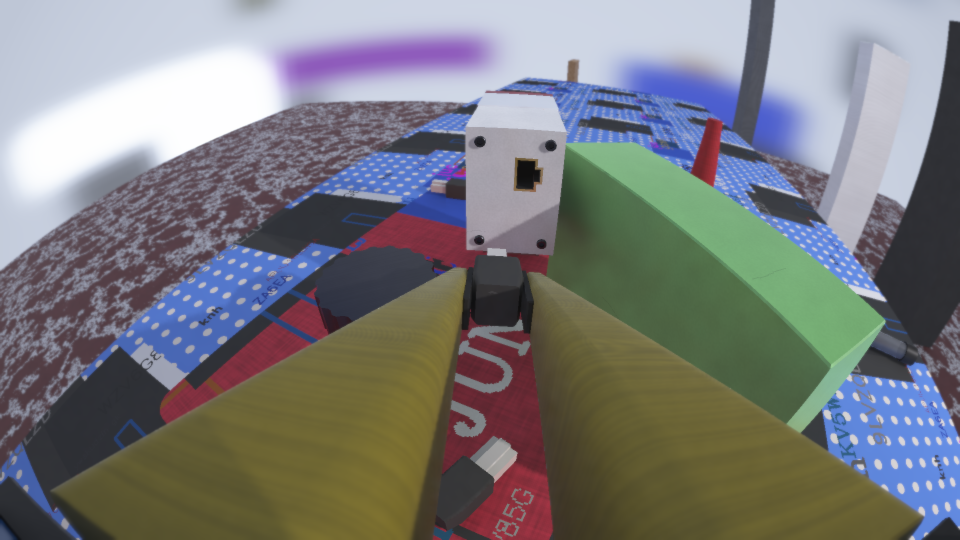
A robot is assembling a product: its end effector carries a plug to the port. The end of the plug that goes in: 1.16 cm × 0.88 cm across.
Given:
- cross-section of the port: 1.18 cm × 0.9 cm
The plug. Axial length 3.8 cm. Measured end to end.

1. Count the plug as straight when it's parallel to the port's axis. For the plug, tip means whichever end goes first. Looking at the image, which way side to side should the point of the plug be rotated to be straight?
Right
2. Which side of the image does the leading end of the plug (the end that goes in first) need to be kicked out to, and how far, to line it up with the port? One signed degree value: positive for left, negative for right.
-4°
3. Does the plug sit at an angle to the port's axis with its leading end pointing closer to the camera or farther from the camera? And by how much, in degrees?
17° farther
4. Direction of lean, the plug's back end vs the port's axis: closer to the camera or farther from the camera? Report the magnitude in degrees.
17° closer
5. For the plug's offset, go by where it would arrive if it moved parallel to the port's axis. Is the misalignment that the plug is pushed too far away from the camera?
Yes
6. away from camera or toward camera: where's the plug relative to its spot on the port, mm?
away from camera, 26.4 mm
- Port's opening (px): [525, 175]
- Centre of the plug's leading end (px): [495, 263]
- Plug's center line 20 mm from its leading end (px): [496, 282]
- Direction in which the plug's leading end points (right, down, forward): [0.03, -0.31, 0.95]
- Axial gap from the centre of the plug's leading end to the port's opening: 0.0230 m
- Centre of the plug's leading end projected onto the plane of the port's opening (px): [499, 232]
